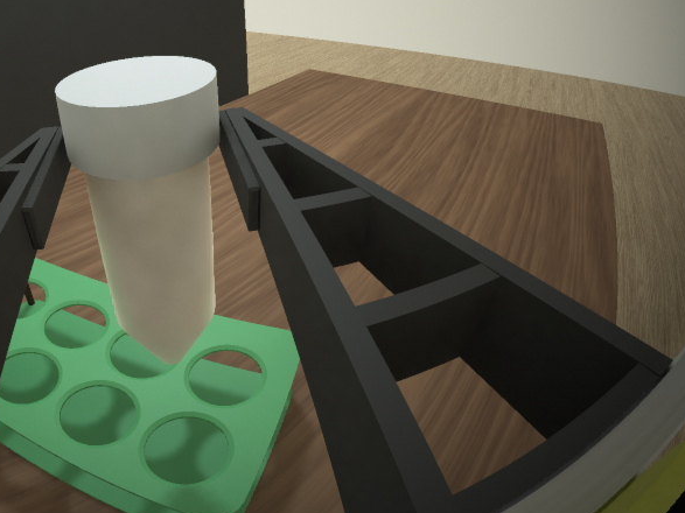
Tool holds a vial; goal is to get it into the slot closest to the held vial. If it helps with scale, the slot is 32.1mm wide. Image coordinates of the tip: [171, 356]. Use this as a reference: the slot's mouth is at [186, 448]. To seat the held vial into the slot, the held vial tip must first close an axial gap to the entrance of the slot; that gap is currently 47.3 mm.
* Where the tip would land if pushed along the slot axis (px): [178, 420]
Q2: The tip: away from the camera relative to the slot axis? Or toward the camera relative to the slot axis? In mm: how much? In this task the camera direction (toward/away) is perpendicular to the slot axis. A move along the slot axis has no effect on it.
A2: 13.8 mm away
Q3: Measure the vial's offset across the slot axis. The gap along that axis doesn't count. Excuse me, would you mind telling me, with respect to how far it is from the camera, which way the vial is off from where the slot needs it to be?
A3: Too far from the camera
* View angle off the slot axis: 24.7 deg
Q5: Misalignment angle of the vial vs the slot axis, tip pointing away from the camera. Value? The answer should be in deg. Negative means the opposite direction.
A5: 1.5
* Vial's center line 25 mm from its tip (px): [165, 308]
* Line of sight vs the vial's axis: 35.8 deg
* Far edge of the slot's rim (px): [182, 415]
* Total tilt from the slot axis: 1.8 deg
